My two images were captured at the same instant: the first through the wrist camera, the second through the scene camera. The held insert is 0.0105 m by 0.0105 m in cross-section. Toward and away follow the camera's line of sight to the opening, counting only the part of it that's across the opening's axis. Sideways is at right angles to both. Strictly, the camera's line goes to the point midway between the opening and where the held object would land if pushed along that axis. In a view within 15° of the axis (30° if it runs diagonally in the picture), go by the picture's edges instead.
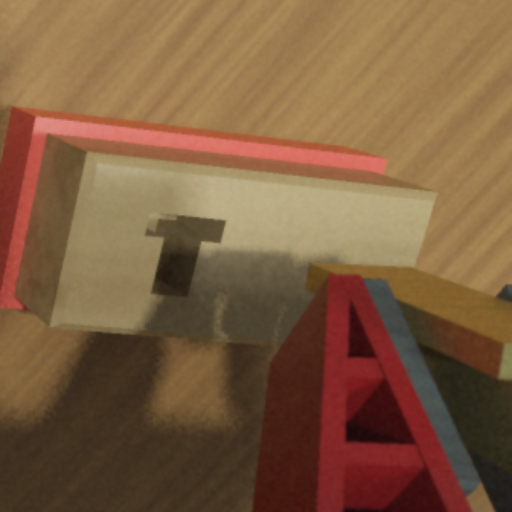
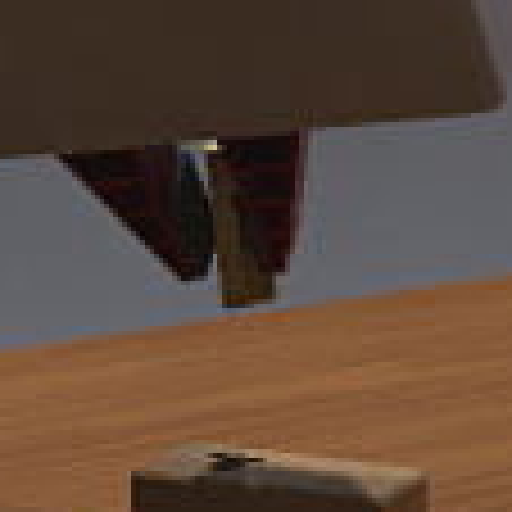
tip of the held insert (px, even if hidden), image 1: (349, 313)
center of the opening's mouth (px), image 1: (178, 256)
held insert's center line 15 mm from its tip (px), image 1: (439, 356)
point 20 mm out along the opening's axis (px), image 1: (269, 308)
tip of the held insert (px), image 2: (244, 305)
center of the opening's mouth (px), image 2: (229, 463)
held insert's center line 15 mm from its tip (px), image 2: (235, 225)
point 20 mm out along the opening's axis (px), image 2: (229, 360)
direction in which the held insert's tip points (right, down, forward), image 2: [0.11, 0.97, 0.20]
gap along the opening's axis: 29.9 mm
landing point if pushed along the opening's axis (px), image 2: (244, 459)
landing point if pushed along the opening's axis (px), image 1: (196, 233)
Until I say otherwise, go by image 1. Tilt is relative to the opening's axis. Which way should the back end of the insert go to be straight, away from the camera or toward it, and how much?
Away from the camera, 10 degrees.
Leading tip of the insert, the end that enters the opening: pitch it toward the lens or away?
Toward the lens
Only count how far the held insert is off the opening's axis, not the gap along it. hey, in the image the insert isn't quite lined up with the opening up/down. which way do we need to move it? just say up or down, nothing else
down
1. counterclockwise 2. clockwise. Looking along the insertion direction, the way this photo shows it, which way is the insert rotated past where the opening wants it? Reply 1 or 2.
1
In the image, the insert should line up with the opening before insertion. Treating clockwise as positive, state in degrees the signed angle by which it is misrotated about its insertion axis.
-5°
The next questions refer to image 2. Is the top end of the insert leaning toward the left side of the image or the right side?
Left side
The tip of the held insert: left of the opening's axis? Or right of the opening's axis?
right
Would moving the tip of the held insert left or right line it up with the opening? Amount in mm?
2.9 mm left
